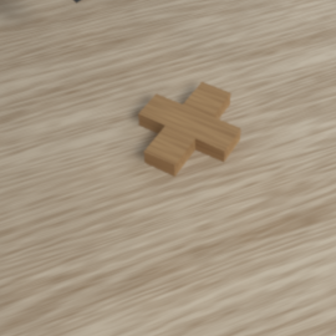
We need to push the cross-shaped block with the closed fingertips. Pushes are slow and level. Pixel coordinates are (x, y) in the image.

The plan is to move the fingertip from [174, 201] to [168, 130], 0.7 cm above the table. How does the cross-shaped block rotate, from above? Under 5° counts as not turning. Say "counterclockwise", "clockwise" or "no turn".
clockwise
